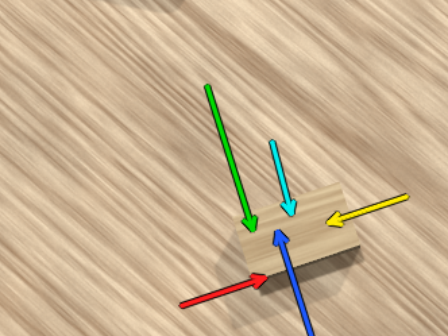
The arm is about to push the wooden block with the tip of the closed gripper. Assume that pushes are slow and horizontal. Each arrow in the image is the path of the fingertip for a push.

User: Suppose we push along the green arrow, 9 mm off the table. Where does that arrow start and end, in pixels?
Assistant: From [207, 86] to [252, 229]

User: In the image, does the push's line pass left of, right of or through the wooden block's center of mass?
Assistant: Left of it

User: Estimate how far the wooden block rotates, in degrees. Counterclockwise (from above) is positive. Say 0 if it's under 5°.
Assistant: 27
